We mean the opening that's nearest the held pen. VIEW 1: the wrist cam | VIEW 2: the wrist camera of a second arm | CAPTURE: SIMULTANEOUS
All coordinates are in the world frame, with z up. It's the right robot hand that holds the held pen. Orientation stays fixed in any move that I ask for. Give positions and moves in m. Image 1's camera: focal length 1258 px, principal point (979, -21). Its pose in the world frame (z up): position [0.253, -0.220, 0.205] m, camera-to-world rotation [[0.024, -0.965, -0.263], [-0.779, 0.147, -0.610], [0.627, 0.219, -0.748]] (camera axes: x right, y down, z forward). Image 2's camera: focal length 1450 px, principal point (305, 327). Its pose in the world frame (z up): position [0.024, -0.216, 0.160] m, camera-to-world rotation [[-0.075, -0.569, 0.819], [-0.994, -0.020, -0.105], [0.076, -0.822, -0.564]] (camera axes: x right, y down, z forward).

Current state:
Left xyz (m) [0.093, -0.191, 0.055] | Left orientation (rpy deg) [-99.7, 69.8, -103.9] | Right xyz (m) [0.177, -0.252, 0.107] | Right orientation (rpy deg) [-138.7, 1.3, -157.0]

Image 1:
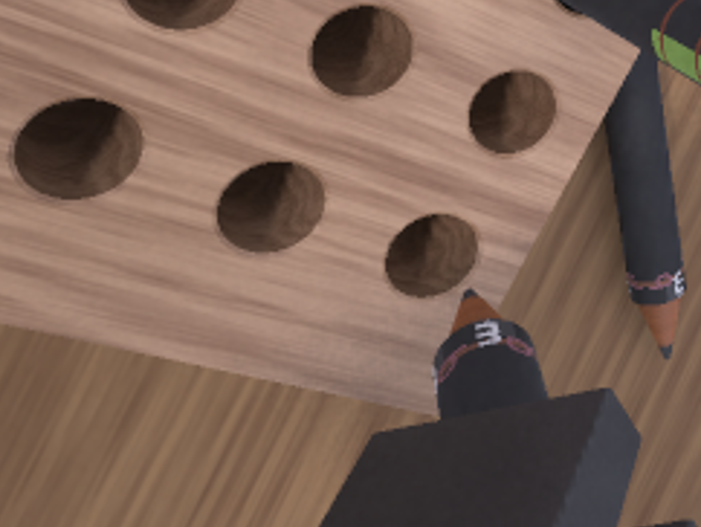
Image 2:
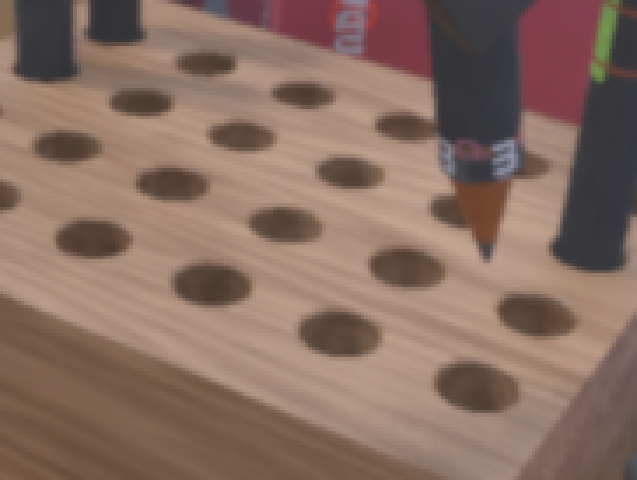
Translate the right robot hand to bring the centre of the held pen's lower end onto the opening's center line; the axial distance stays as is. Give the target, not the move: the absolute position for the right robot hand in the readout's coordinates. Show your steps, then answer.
Now at [0.177, -0.252, 0.107]
Move by [-0.003, -0.001, 0.000]
x: 0.177 - 0.003 = 0.174
y: -0.252 - 0.001 = -0.253
z: 0.107 + 0.000 = 0.107
So: [0.174, -0.253, 0.107]

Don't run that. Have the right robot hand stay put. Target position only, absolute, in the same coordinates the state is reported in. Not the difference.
[0.177, -0.252, 0.107]

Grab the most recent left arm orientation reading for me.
[-99.7, 69.8, -103.9]
